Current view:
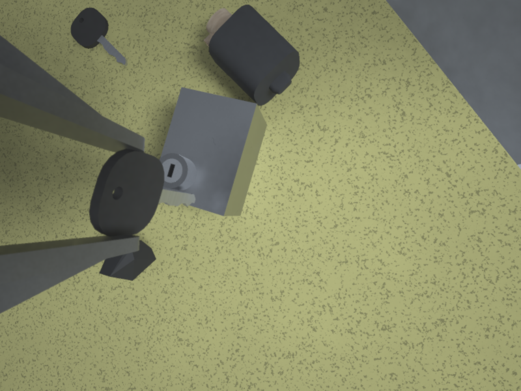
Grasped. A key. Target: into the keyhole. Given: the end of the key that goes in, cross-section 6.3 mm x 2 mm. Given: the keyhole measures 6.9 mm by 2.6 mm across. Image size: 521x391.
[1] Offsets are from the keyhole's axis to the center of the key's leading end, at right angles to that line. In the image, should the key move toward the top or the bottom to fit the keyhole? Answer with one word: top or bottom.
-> top
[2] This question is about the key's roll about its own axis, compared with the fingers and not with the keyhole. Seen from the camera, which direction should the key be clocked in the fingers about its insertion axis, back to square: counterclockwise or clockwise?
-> counterclockwise
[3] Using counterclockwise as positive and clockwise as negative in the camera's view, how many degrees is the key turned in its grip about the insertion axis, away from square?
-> -15°
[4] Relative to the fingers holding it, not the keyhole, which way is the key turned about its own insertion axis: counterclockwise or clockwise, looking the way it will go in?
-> Clockwise
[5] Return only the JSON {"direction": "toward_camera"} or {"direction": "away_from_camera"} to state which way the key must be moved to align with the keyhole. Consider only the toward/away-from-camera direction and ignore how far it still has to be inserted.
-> {"direction": "away_from_camera"}
